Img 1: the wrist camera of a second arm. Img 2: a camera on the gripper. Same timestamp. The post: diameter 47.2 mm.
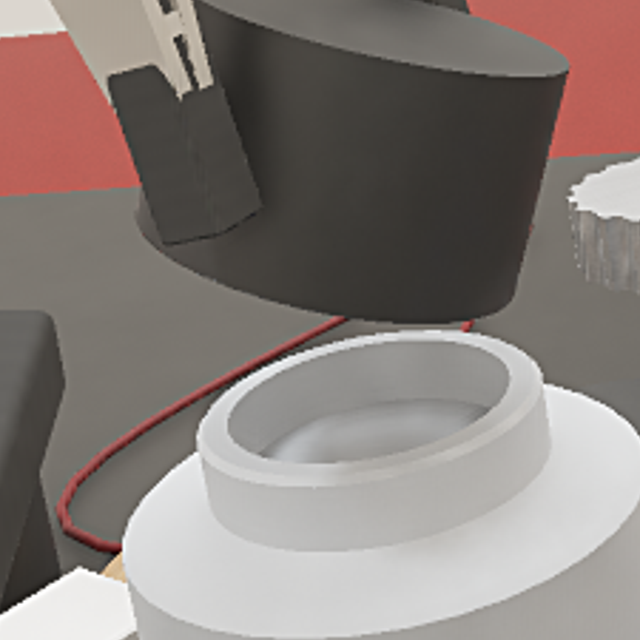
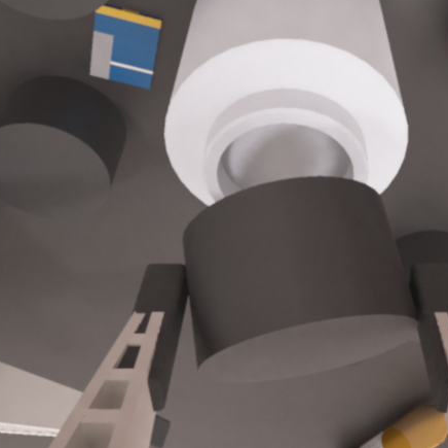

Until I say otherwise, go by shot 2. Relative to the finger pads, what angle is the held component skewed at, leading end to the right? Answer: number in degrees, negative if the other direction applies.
-11.2

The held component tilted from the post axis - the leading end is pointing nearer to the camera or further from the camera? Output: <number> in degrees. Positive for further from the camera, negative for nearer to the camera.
-18.4

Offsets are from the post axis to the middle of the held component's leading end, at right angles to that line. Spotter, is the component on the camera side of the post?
Yes

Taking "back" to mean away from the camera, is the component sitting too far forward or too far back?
too far forward
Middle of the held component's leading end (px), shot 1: [326, 250]
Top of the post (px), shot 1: [368, 396]
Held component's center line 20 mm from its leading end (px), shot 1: [358, 106]
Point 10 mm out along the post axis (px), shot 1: [356, 327]
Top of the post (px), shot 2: [285, 177]
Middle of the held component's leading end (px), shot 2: [284, 226]
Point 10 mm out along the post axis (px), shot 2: [284, 202]
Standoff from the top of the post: 21.1 mm
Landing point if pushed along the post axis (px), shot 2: [285, 171]
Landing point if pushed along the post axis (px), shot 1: [353, 396]
